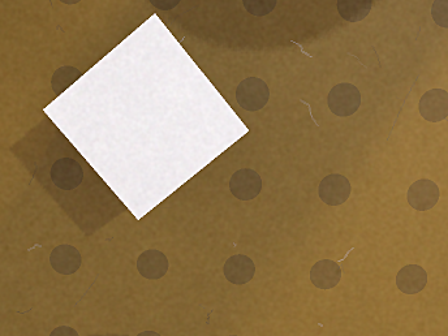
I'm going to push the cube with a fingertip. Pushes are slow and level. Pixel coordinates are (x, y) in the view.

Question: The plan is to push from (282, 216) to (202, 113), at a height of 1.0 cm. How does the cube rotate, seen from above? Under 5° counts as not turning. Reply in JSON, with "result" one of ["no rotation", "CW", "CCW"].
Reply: {"result": "CCW"}
